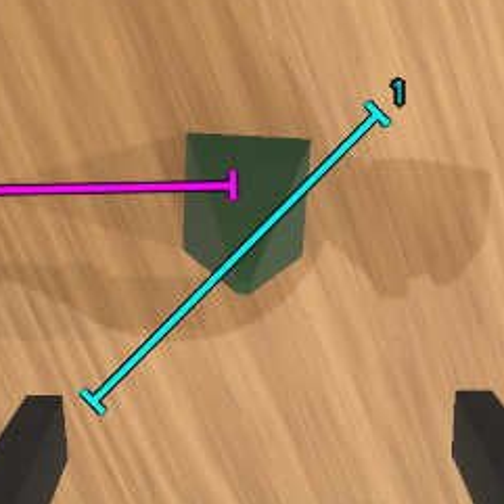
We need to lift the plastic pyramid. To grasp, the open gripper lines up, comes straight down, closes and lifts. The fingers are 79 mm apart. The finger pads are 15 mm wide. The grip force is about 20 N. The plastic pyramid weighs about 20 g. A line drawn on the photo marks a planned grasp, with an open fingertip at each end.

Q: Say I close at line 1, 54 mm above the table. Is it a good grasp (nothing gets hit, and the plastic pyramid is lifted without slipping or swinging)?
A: Yes
